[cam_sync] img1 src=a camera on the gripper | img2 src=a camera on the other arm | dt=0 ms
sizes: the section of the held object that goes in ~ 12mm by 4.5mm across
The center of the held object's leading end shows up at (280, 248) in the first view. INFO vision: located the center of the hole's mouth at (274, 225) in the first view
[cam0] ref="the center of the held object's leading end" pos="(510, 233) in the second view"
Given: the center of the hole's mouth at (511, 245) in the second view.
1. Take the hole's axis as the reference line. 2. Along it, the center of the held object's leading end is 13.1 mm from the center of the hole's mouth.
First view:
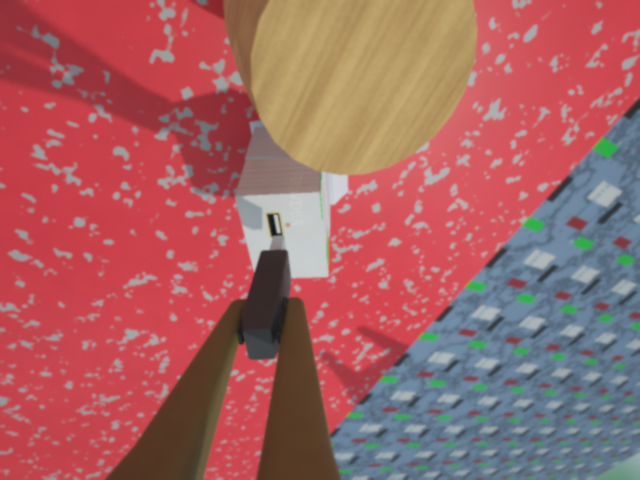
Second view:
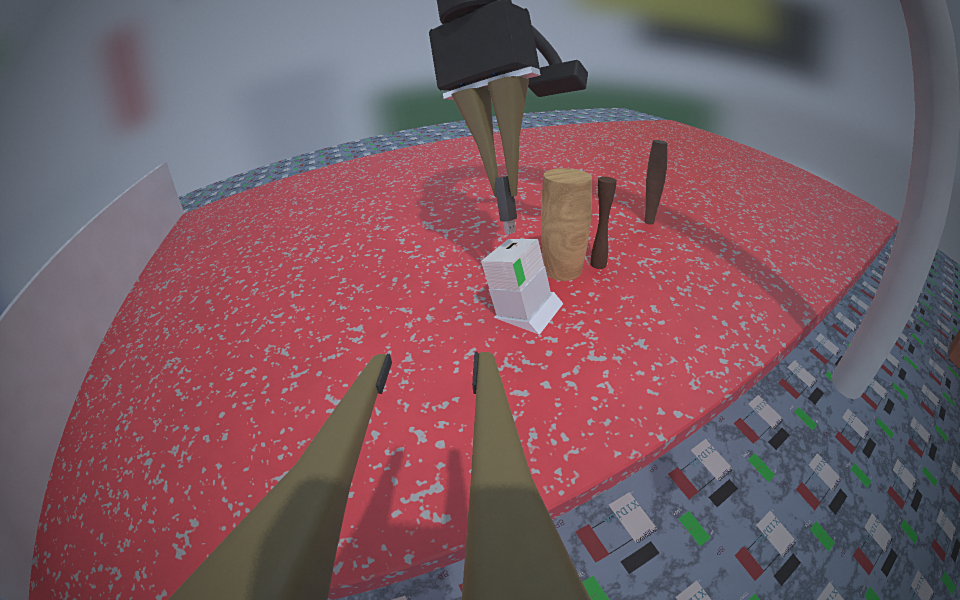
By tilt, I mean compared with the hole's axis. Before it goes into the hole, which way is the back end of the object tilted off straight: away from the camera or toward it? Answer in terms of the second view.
The back end is tilted 9° away from the camera.
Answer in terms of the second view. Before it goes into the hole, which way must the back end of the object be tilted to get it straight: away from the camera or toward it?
The back end must be tilted 9° toward the camera.
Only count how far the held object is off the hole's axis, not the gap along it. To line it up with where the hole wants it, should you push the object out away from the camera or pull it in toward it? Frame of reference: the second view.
Push out
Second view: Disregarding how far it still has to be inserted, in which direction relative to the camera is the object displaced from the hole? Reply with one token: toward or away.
toward
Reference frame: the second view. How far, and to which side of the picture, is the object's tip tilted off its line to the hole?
7° to the left
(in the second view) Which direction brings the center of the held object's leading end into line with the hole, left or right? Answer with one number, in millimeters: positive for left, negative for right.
+2.1
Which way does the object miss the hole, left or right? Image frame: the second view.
right
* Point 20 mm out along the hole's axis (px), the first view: (269, 259)
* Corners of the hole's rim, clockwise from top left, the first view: (266, 213), (278, 213), (283, 236), (271, 237)
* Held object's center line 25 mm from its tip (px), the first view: (271, 288)
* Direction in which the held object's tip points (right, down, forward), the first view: [0.03, -0.50, 0.86]
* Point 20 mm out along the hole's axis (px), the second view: (506, 225)
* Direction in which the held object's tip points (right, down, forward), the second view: [0.15, 0.93, 0.33]
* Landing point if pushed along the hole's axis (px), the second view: (514, 246)
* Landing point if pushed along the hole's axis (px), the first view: (283, 227)
